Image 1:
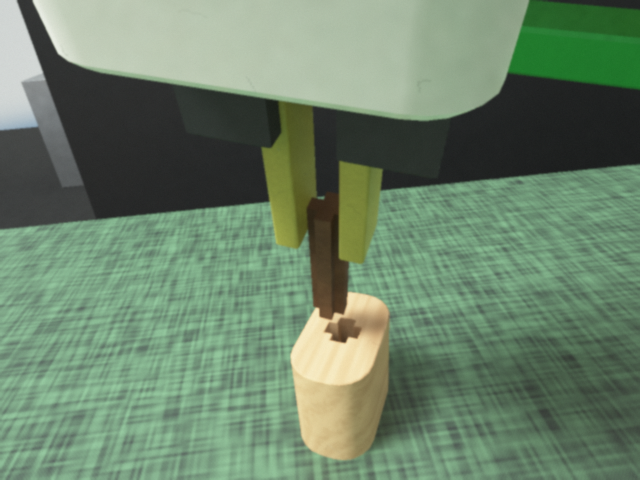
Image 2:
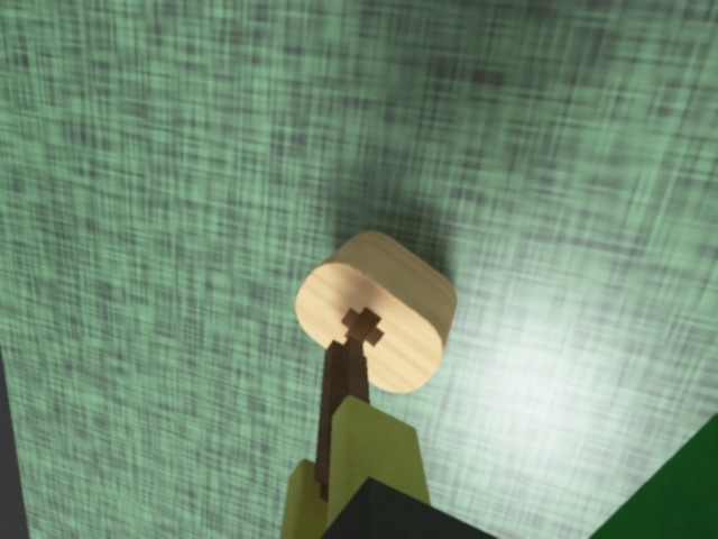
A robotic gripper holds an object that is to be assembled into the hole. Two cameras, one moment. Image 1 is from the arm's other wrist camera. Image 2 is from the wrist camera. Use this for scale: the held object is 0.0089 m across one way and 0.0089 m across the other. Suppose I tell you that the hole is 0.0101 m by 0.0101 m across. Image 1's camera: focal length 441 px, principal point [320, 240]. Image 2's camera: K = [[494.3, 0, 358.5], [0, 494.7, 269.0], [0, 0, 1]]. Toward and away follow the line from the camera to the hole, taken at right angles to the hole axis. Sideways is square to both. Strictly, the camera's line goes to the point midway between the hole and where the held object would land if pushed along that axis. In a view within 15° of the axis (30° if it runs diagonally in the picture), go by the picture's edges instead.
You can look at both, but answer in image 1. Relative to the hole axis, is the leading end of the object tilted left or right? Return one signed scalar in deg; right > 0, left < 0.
-2
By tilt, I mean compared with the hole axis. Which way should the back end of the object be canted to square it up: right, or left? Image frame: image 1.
It should be canted left.
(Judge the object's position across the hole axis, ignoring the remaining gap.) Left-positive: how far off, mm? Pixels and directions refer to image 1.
3.2 mm
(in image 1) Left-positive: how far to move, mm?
-3.2 mm
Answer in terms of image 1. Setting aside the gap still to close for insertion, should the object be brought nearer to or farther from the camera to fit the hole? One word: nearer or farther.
nearer
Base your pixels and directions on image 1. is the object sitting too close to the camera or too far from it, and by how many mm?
too far from the camera, 0.7 mm
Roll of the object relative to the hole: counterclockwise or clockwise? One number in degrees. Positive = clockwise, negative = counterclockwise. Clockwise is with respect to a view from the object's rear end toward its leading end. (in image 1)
-1
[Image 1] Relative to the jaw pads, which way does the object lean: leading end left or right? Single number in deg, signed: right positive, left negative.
0
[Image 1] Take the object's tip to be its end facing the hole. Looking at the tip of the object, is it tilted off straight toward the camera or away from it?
Away
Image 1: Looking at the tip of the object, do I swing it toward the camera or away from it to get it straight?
Toward
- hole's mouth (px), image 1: [343, 329]
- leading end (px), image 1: [330, 305]
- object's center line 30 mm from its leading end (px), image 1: [329, 233]
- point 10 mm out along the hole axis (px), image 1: [341, 302]
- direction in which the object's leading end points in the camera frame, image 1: [0.03, 0.66, 0.75]
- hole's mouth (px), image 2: [362, 327]
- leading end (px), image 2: [346, 354]
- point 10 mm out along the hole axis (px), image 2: [349, 346]
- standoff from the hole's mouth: 8.5 mm
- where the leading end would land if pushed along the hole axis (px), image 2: [357, 337]
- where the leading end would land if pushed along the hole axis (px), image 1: [332, 328]
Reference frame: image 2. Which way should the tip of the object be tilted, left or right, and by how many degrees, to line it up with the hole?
Right, 16 degrees
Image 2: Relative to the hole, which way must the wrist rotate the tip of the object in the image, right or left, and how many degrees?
Right, 16 degrees
